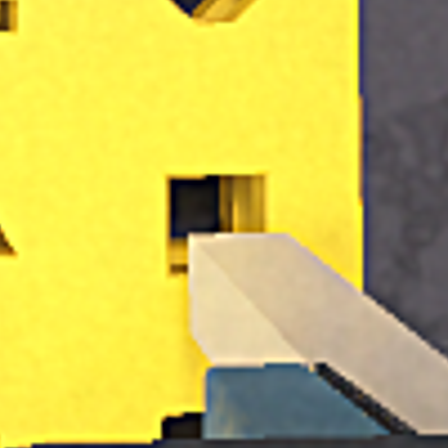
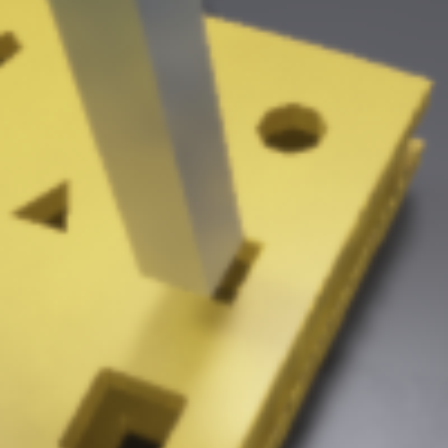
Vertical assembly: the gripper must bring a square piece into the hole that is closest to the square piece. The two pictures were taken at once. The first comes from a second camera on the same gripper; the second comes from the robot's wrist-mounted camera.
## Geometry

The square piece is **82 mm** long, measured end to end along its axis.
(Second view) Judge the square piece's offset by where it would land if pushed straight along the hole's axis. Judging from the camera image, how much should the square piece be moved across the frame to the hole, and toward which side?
3 mm toward the right

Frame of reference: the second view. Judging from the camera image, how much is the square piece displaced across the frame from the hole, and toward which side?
3 mm toward the left

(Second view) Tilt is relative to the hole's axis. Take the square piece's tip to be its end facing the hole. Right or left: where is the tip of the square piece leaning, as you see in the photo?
right

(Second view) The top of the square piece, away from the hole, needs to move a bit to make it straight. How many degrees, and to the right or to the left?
3° to the right

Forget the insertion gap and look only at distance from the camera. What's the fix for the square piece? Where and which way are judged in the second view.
Move it away from the camera.
